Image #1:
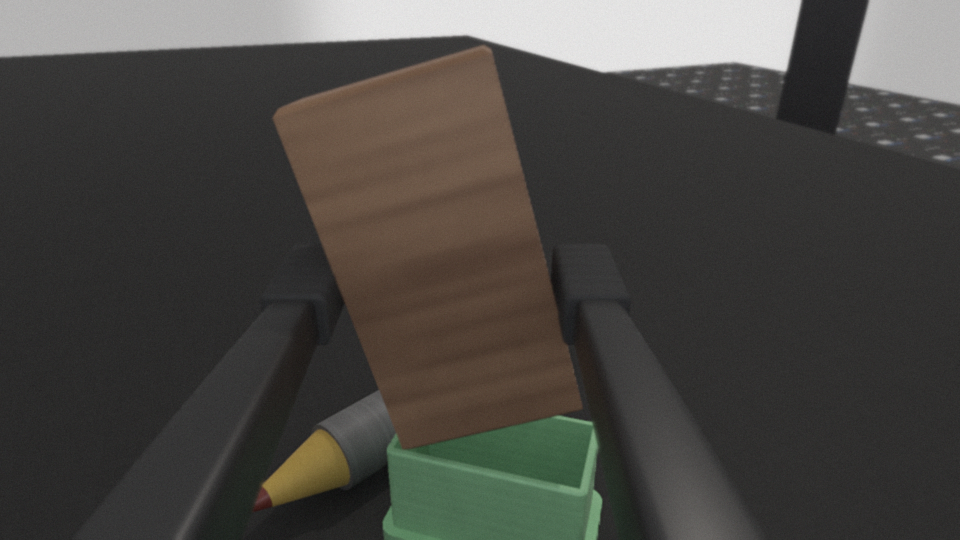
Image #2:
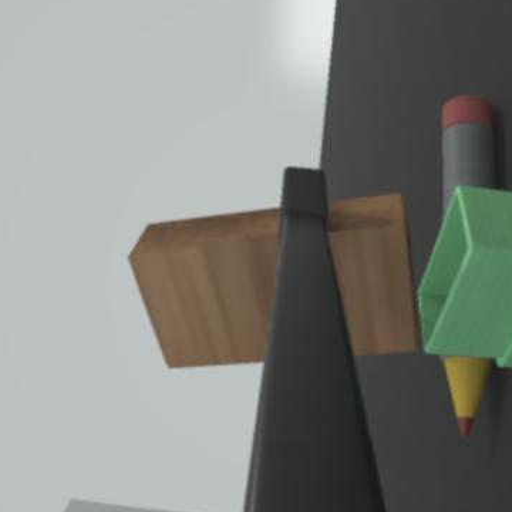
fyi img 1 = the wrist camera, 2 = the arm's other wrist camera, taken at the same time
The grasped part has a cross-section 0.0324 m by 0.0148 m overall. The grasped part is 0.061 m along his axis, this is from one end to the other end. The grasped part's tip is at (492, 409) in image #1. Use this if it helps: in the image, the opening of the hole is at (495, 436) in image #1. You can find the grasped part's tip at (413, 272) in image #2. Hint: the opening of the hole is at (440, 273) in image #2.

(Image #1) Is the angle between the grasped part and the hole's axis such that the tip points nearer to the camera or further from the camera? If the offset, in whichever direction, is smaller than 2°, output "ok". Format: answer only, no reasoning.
nearer
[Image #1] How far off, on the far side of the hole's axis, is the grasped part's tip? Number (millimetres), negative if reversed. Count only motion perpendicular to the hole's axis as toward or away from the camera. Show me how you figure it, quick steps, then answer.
Image #1: tip at (492, 409), hole at (495, 436)
Image #2: tip at (413, 272), hole at (440, 273)
Let g be the gap along the axis, d the offset away from image #1's camera, and s the offset to the right in image #1
s ≈ -0.7 mm
In image #1 it looks 4.8 mm out along the axis: 0.75 g + 0.66 d = 4.8
In image #2 it looks 6.1 mm out along the axis: 0.96 g + 0.23 d - 0.14 s = 6.1
Solving: g = 6.2 mm, d = 0.2 mm
Answer: 0.2
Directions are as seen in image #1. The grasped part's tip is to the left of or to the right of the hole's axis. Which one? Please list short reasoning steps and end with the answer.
Tip at (492, 409), hole at (495, 436)
Gap along the axis ≈ 6.2 mm
Pushed straight in, it lands at (492, 435)
Its miss has a component of 3.7 px to the left
Scale that way ≈ 5.29 px/mm
Offset = 3.7 / 5.29 = 0.7 mm
Answer: left
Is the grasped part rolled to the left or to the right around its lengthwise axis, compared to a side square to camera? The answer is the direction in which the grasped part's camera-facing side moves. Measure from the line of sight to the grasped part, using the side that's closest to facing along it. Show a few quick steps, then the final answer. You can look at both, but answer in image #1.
Across its tip, its midline runs from (413, 427) to (573, 390)
Square to the camera, that would run from (413, 435) to (570, 383)
So it's rolled about 10° to the left
Answer: left
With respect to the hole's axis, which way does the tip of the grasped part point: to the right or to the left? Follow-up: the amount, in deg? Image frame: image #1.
right, 16°
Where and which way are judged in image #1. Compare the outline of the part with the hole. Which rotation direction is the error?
Counterclockwise
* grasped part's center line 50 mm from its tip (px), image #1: (409, 148)
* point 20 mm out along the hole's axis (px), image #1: (497, 347)
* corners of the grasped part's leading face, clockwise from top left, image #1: (417, 407), (569, 372), (578, 411), (409, 449)
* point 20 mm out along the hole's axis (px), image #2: (353, 264)
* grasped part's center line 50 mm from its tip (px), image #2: (198, 293)
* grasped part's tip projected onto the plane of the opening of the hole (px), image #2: (440, 275)
